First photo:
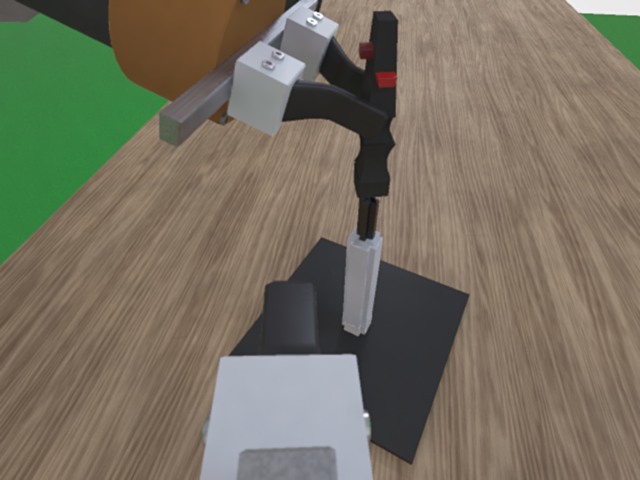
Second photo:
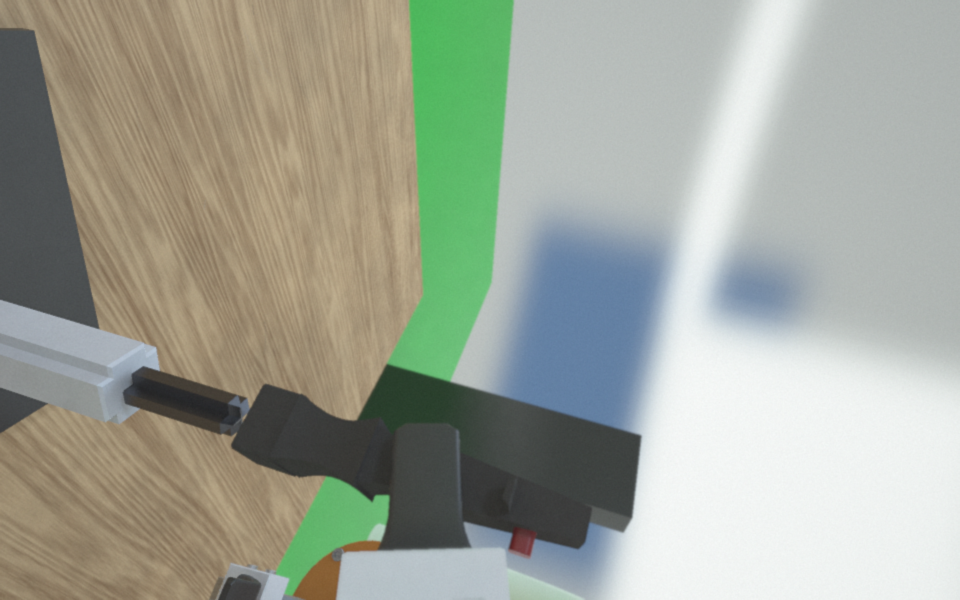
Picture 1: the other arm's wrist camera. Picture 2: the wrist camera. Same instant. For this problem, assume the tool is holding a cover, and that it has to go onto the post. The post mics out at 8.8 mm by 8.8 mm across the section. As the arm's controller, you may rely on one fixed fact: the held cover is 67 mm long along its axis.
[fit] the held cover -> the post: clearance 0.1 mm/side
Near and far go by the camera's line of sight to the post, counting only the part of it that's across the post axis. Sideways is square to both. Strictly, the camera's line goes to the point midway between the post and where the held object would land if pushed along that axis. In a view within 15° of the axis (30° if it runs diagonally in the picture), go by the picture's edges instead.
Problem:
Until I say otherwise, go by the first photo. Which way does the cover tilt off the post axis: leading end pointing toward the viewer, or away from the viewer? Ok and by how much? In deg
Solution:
1° toward
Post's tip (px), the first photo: (369, 195)
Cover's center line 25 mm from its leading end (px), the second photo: (371, 460)

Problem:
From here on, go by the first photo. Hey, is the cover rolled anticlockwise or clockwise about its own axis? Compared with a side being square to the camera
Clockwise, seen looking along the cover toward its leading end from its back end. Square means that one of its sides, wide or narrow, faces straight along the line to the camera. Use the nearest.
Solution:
Anticlockwise
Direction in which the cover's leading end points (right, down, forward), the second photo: [-0.95, -0.24, 0.20]

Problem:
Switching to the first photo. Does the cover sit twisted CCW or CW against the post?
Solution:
It sits twisted 33° CCW.

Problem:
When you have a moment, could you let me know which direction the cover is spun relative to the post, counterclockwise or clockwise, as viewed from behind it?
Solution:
Counterclockwise

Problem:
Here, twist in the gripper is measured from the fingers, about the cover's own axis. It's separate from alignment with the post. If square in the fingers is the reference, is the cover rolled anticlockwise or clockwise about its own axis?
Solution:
Anticlockwise
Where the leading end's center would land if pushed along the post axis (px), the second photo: (241, 418)
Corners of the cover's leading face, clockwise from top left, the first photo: (352, 179), (382, 178), (388, 196), (357, 198)
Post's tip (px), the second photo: (241, 418)
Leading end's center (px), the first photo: (370, 188)
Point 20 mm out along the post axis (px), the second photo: (329, 445)
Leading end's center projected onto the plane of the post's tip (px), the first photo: (369, 195)
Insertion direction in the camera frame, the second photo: [-0.96, -0.24, 0.18]
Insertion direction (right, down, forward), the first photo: [0.00, 0.71, 0.71]

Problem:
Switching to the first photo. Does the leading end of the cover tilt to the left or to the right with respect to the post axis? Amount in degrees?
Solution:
1° right
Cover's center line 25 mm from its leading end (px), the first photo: (374, 136)
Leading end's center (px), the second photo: (260, 424)

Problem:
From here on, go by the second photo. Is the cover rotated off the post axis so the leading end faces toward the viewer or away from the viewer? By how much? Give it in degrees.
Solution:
1° away
